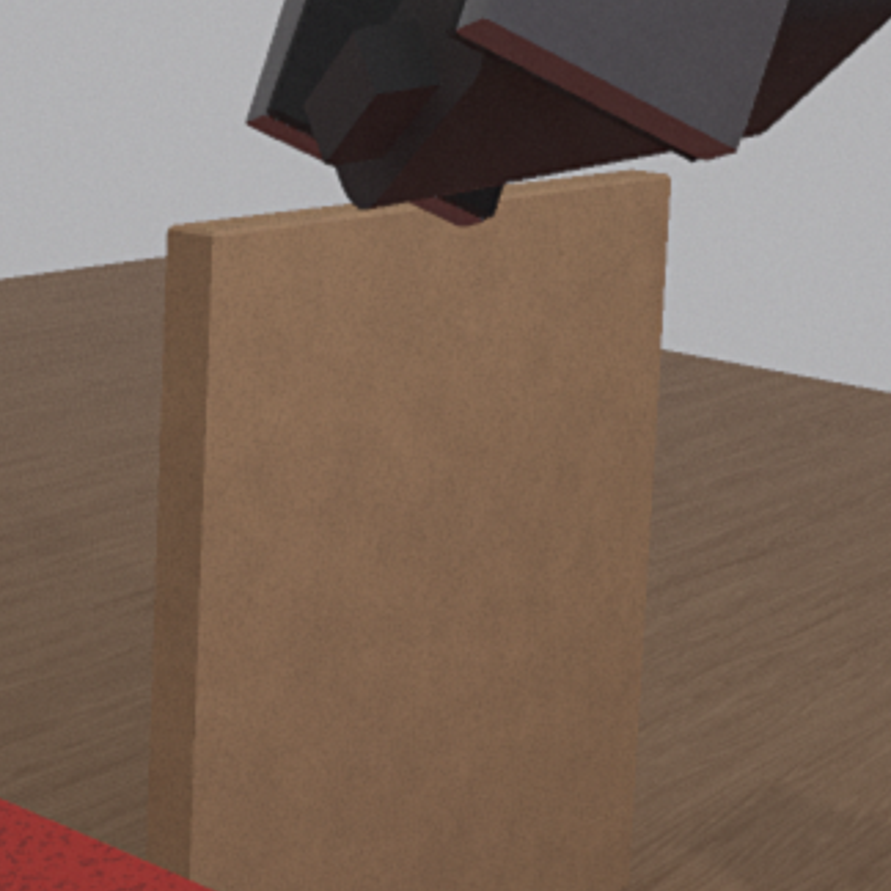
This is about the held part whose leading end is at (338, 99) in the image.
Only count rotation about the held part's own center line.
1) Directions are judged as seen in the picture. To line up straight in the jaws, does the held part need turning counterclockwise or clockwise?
clockwise

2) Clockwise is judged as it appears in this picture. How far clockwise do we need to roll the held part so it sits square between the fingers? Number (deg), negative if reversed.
17

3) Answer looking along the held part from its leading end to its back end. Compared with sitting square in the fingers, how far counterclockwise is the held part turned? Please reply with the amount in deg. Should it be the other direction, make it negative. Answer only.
17

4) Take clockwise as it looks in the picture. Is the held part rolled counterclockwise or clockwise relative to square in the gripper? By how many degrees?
counterclockwise, 17 degrees
